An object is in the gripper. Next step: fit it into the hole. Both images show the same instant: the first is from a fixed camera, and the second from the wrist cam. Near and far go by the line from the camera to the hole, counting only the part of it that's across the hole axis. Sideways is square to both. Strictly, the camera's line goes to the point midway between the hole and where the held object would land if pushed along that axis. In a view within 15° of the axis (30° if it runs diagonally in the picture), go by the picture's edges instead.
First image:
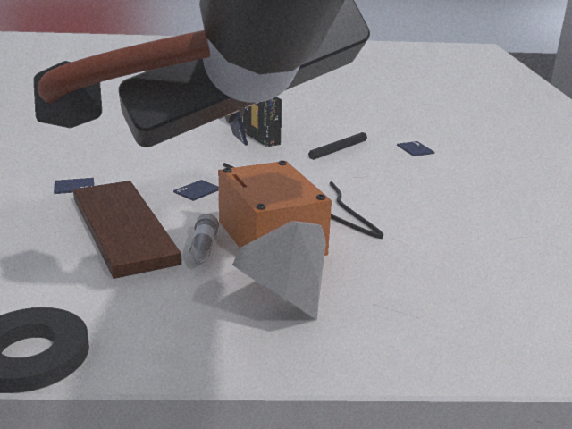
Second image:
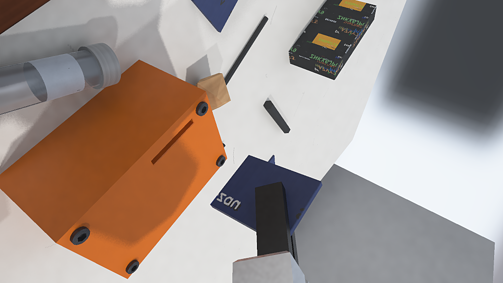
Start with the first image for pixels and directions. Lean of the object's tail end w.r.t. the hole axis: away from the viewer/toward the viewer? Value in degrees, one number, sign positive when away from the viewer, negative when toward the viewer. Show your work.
Leading end at (240, 139)
10 mm back along its center line: (236, 126)
If it were straight, that would be at (240, 125)
The difference has a component of 0.5 px toward the viewer
At about 0.48 px/mm, that's 0.5 / 0.48 = 1.0 mm
Its tail end leans asin(1.0 / 10) = 6° that way, so its leading end points away from the viewer
Answer: -6
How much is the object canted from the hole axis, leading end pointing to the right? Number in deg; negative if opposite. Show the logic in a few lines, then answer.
Leading end at (240, 139)
10 mm back along its center line: (236, 126)
If it were straight, that would be at (240, 125)
The difference has a component of 4.0 px to the left
At about 1.47 px/mm, that's 4.0 / 1.47 = 2.7 mm
Its tail end leans asin(2.7 / 10) = 16° that way, so its leading end points to the right
Answer: 16
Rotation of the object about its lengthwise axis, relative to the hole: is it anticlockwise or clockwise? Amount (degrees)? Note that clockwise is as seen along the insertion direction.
anticlockwise, 1 deg
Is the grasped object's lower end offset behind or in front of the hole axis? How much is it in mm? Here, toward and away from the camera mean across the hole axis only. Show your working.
The first image: leading end at (240, 139), hole at (239, 180)
The second image: leading end at (230, 180), hole at (173, 141)
Let g be the gap along the axis, d the offset away from the first image's camera, and s the offset to the right in the first image
s ≈ 0.7 mm
In the first image it looks 28.1 mm out along the axis: 0.92 g + 0.4 d = 28.1
In the second image it looks 1.6 mm across the axis (down is positive): -0.77 d + 0.64 s = 1.6
Solving: g = 31.2 mm, d = -1.5 mm
Answer: in front, 1.5 mm
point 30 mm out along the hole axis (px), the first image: (239, 140)
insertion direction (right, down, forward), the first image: [-0.03, 0.90, 0.44]
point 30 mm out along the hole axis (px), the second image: (230, 174)
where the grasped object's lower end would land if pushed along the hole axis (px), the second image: (171, 144)
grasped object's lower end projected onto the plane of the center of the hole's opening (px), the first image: (240, 181)
